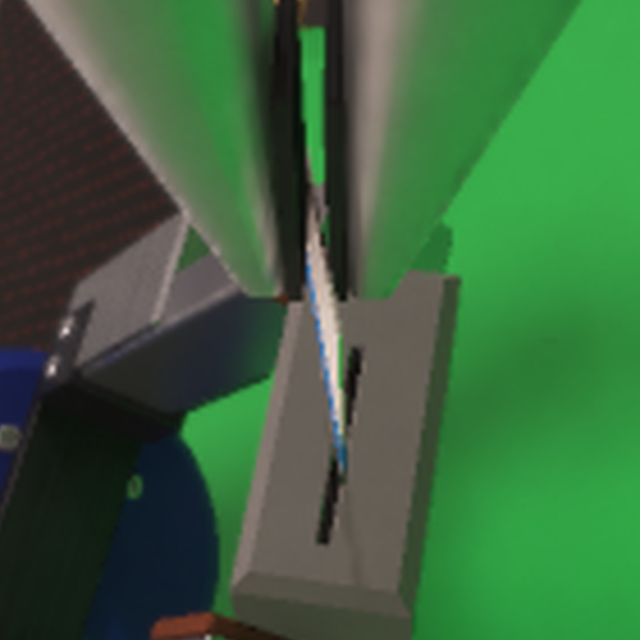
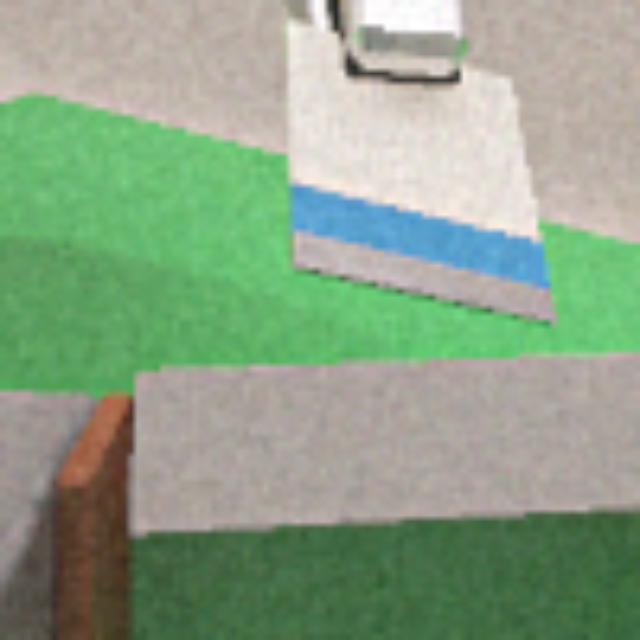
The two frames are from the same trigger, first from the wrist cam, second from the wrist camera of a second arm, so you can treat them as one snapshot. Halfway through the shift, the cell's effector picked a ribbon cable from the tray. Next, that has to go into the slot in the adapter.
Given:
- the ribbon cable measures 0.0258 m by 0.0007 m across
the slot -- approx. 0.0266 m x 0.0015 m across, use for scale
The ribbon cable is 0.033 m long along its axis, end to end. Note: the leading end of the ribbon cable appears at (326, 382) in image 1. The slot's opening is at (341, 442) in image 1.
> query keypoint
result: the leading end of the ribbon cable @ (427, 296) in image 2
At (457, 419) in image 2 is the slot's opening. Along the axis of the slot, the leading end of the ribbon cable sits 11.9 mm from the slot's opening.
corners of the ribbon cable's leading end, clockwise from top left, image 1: (307, 289), (313, 288), (347, 481), (341, 482)
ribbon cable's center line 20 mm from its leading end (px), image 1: (322, 291)
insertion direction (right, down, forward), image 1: [0.01, 0.50, 0.86]
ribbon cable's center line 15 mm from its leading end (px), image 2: (414, 176)
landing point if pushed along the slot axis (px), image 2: (443, 407)
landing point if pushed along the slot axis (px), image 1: (329, 429)

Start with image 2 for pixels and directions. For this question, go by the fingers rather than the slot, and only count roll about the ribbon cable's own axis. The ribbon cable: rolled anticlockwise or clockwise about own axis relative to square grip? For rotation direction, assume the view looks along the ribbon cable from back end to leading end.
anticlockwise

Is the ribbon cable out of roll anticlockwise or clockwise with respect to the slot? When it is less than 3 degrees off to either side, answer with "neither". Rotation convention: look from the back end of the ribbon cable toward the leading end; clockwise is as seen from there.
anticlockwise

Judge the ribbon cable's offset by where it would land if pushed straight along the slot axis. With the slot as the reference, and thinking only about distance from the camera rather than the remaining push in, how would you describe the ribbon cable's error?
Closer to the camera than the target

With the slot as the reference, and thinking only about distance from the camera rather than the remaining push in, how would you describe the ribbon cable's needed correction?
Further from the camera
